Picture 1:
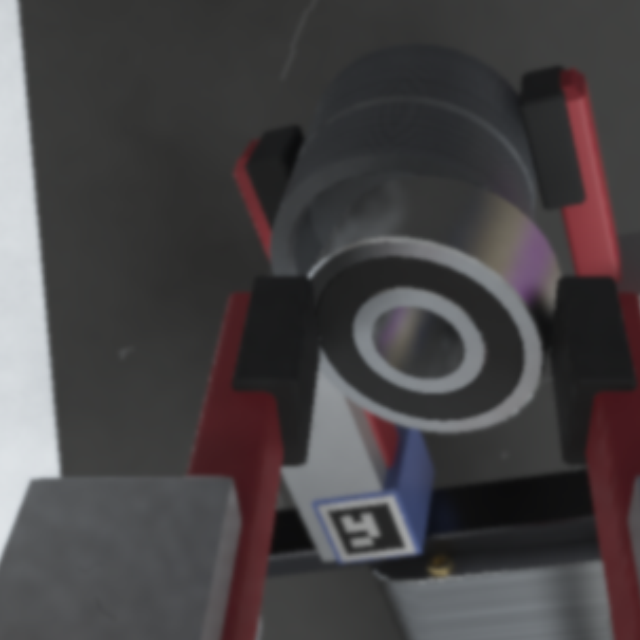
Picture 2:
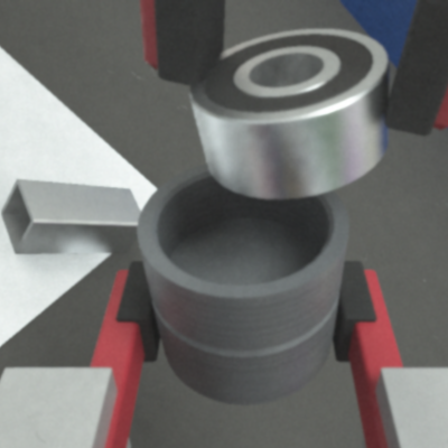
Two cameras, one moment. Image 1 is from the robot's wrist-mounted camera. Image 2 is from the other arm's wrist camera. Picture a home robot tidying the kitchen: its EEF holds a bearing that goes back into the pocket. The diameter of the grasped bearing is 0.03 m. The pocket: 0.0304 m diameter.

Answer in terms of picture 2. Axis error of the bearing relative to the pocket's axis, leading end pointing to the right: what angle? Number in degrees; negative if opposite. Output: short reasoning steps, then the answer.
Leading end at x=295, y=143
10 mm back along its center line: x=288, y=86
If it were straight, that would be at x=298, y=86
The difference has a component of 9.9 px to the left
At about 6.56 px/mm, that's 9.9 / 6.56 = 1.5 mm
Its back end leans asin(1.5 / 10) = 9° that way, so its leading end points to the right
Answer: 9

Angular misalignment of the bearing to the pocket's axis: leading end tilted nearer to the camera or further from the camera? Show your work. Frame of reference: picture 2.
Leading end at x=295, y=143
10 mm back along its center line: x=288, y=86
If it were straight, that would be at x=298, y=86
The difference has a component of 1.0 px further from the camera
At about 3.18 px/mm, that's 1.0 / 3.18 = 0.3 mm
Its back end leans asin(0.3 / 10) = 2° that way, so its leading end points nearer to the camera
Answer: nearer

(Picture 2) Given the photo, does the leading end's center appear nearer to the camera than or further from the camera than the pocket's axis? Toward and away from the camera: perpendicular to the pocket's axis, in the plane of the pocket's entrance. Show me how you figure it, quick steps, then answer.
Picture 2: leading end at x=295, y=143, pocket at x=242, y=218
Picture 1: leading end at x=444, y=278, pocket at x=399, y=268
Let g be the gap along the axis, d the offset away from picture 2's camera, and s the offset to the right in picture 2
s ≈ 8.9 mm
In picture 2 it looks 12.0 mm out along the axis: 0.76 g + 0.64 d - 0.04 s = 12.0
In picture 1 it looks 0.1 mm out along the axis: 0.62 g - 0.71 d - 0.33 s = 0.1
Solving: g = 11.4 mm, d = 5.7 mm
Answer: further

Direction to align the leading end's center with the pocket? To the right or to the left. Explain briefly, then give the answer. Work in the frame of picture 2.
Leading end at x=295, y=143, pocket at x=242, y=218
Gap along the axis ≈ 11.4 mm
Pushed straight in, it lands at x=292, y=198
Its miss has a component of 49.8 px to the right
Scale that way ≈ 5.6 px/mm
Offset = 49.8 / 5.6 = 8.9 mm
Answer: left
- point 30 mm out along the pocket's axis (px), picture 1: x=369, y=423
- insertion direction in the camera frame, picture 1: [0.09, -0.66, 0.74]
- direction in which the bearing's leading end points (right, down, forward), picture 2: [0.17, 0.69, 0.70]
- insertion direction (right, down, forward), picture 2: [0.02, 0.68, 0.74]
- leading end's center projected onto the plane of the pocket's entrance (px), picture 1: x=451, y=226

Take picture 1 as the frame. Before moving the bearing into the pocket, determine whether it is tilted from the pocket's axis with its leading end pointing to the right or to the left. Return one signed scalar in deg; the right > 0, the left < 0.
9
